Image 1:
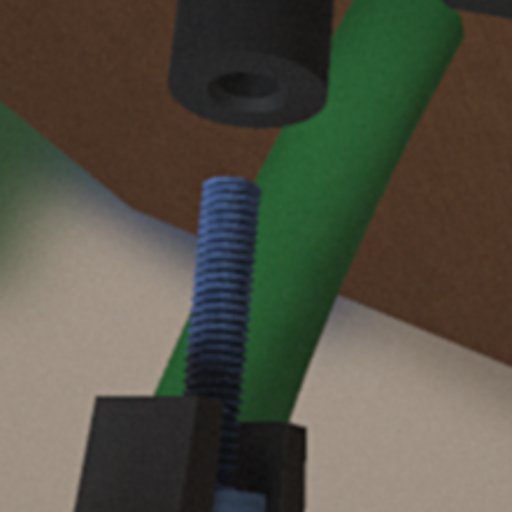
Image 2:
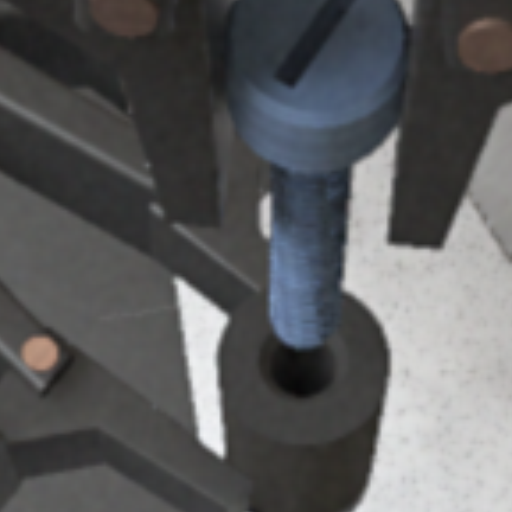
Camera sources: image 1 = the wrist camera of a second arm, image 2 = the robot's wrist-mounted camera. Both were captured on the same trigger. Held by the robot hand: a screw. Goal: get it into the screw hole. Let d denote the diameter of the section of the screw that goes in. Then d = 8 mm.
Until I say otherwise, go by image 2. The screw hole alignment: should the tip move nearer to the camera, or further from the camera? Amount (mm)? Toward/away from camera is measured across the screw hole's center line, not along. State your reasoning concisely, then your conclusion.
Image 2: tip at (305, 316), screw hole at (303, 361)
Image 1: tip at (232, 187), screw hole at (247, 93)
Let g be the gap along the axis, d the offset away from image 2's camera, and s the offset to the right in image 2
s ≈ 0.0 mm
In image 2 it looks 4.8 mm out along the axis: 0.44 g + 0.9 d = 4.8
In image 1 it looks 12.1 mm out along the axis: 0.89 g - 0.28 d + 0.36 s = 12.1
Solving: g = 13.2 mm, d = -1.1 mm
Answer: further, 1.1 mm
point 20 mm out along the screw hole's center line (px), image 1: (234, 234)
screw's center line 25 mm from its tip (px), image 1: (214, 374)
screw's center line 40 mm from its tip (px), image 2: (315, 84)
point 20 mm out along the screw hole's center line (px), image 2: (307, 276)
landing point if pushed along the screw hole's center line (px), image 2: (303, 369)
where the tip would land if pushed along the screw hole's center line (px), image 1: (241, 94)

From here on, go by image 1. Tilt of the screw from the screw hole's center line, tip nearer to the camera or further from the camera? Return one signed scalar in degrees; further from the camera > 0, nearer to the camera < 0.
0
